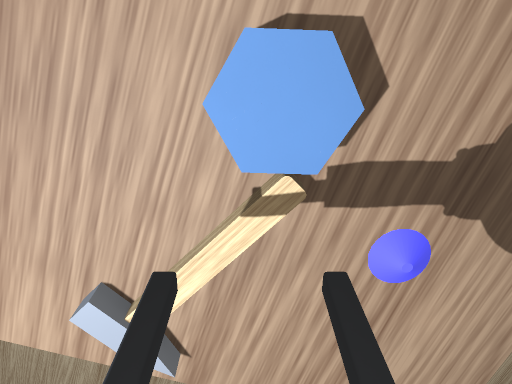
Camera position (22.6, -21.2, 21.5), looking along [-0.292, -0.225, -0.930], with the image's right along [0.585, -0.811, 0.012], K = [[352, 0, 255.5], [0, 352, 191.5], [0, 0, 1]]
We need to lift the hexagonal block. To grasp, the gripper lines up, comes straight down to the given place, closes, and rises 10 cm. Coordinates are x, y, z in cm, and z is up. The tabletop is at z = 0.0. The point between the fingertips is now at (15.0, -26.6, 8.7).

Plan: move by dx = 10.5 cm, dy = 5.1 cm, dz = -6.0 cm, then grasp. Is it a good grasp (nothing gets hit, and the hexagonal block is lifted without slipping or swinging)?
No

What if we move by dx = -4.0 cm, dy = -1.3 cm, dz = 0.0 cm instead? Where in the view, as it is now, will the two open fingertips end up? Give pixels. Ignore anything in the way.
(157, 351) and (290, 351)

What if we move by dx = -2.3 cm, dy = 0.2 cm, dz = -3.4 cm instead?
(164, 270) and (280, 270)

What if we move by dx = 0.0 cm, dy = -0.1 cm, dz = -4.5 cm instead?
(194, 233) and (308, 233)

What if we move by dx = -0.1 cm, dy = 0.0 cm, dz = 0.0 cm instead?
(176, 283) and (320, 283)

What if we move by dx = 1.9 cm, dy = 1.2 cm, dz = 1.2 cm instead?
(169, 250) and (335, 251)

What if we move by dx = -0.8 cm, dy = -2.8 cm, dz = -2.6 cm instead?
(224, 287) and (344, 287)

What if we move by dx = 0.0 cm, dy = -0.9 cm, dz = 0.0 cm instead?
(194, 291) and (337, 291)
